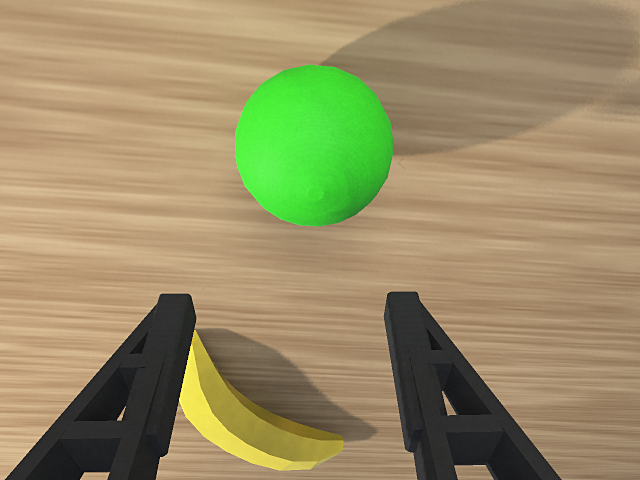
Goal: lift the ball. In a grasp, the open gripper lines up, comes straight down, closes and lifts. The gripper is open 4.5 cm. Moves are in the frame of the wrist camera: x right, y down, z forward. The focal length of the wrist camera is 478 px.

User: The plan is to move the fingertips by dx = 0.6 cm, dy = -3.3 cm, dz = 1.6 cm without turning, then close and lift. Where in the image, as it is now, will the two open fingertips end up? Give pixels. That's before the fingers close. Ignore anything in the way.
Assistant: (231, 173) and (397, 173)

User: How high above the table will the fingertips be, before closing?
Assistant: 2.5 cm

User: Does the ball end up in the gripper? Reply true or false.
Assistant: true

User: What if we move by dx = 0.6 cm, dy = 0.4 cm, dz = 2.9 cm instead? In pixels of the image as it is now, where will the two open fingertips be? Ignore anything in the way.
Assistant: (239, 305) and (390, 304)

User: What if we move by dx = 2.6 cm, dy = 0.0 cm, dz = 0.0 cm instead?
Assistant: (304, 307) and (493, 305)
